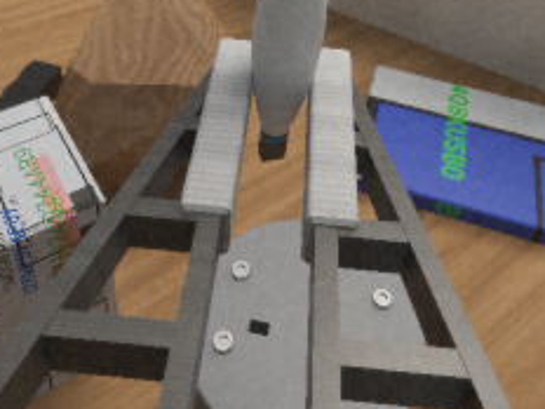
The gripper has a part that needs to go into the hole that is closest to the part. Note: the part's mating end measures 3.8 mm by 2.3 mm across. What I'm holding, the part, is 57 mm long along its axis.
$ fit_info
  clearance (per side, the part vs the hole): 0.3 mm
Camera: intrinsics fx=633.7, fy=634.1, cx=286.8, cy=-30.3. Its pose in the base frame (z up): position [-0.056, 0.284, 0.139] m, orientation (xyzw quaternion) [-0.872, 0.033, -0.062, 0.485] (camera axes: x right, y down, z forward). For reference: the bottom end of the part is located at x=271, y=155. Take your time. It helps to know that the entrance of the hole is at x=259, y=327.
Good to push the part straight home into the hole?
Not yet. Swing the part's tail end 2.5° nearer to the camera, pivoting on its tip. Roll it 28.2° clockwise, as seen from its tail end. Shift the part 1 mm to the right and 4 mm further from the camera. Then slide it straight in.

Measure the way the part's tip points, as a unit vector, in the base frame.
[-0.04, -0.04, -1.00]

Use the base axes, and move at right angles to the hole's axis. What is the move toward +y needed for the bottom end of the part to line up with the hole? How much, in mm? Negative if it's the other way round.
4

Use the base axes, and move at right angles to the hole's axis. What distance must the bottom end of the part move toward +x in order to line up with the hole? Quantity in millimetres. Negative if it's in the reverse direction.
1

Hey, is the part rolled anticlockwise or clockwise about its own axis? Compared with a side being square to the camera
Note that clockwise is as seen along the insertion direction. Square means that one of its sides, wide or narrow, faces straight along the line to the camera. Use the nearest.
Anticlockwise

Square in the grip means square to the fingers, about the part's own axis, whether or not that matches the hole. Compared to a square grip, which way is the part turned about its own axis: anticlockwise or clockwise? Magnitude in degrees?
Hard to tell from this view: probably between 1.0° clockwise and 30.0° anticlockwise. I'd look again from closer, or from another side.

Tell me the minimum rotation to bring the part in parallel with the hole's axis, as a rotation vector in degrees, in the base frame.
[2, -2, 0]

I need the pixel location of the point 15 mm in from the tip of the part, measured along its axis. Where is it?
x=281, y=80

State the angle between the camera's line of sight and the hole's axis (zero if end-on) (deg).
29.0

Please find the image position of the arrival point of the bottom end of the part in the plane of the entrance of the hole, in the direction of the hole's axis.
x=253, y=348
